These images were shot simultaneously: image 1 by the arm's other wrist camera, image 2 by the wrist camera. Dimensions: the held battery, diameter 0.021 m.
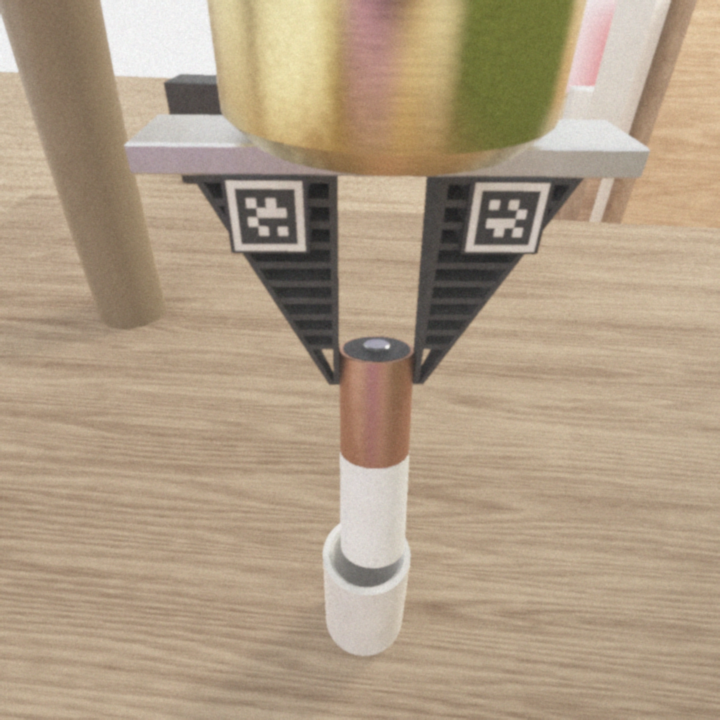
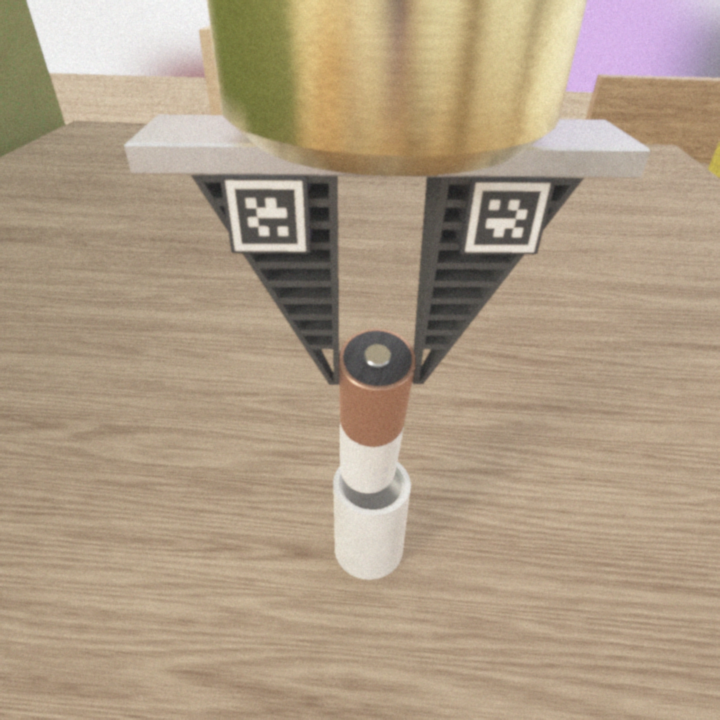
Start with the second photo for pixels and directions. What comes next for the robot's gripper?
Swing the held battery's tail end 15° away from the camera, pivoting on its tip. Shift the held battery 1.8 mm right and 1.4 mm towards the camera. Then guide it straight in.
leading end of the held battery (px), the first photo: (372, 544)
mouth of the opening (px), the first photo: (366, 552)
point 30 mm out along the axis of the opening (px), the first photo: (369, 498)
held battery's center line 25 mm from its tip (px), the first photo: (373, 482)
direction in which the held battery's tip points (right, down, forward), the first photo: [-0.01, 0.92, 0.39]
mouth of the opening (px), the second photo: (371, 482)
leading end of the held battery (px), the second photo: (367, 467)
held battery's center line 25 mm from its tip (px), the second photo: (370, 435)
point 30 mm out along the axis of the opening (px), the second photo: (374, 427)
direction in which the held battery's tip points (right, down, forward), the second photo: [-0.03, 0.59, 0.80]
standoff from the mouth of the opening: 7.3 mm
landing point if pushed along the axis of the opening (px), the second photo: (367, 479)
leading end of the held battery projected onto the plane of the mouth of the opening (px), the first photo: (371, 557)
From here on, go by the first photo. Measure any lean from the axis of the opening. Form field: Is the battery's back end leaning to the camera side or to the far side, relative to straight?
The back end leans 15° to the far side.
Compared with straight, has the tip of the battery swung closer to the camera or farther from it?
closer
